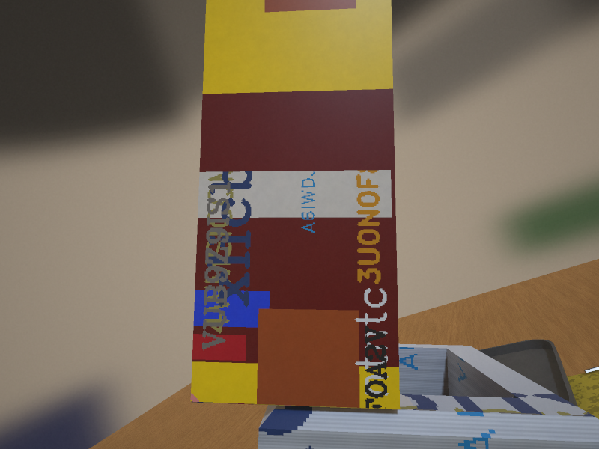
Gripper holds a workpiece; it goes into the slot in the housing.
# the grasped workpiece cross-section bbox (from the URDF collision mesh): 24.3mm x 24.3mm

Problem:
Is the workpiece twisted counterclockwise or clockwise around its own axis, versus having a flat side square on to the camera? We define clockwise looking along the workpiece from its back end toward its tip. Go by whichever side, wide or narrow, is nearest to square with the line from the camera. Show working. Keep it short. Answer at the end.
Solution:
Across its tip, its midline runs from (220, 371) to (383, 376)
Square to the camera, that would run from (218, 373) to (382, 375)
So it's rolled about 4° clockwise
Final answer: clockwise
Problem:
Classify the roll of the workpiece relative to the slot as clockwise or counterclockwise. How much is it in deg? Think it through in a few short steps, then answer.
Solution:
Across its tip, its midline runs from (220, 371) to (383, 376)
Matched to the slot, that would run from (220, 371) to (383, 376)
So it's rolled about 0°
Final answer: 0°
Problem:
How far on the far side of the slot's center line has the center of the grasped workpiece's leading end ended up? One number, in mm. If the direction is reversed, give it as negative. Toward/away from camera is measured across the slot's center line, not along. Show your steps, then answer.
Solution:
Tip at (300, 374), slot at (390, 365)
Gap along the axis ≈ 0.3 mm
Pushed straight in, it lands at (300, 376)
Its miss has a component of 15.6 px to the near side
Scale that way ≈ 1.84 px/mm
Offset = 15.6 / 1.84 = 8.5 mm
Final answer: -8.5
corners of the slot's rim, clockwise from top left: (312, 345), (446, 348), (518, 398), (304, 390)
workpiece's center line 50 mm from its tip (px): (302, 57)
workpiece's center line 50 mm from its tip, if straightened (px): (302, 57)
